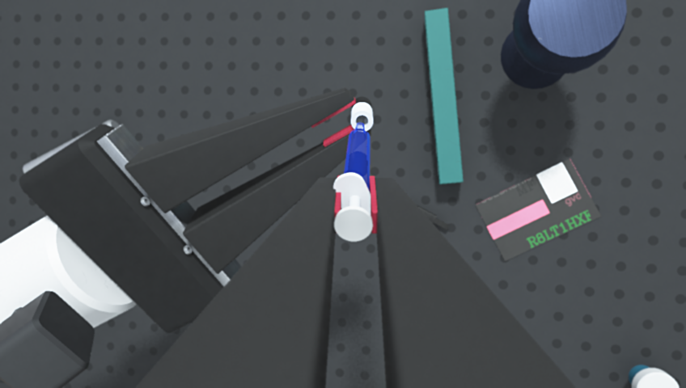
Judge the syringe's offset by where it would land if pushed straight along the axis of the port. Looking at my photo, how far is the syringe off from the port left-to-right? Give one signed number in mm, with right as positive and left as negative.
-0.9 mm
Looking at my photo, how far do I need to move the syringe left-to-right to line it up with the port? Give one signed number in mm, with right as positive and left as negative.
+0.9 mm
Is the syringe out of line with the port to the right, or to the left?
left
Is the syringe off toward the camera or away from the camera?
away from the camera
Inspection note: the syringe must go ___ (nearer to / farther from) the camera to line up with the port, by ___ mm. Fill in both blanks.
Nearer to, 1.9 mm
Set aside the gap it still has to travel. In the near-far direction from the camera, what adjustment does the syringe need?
Move it nearer the camera.
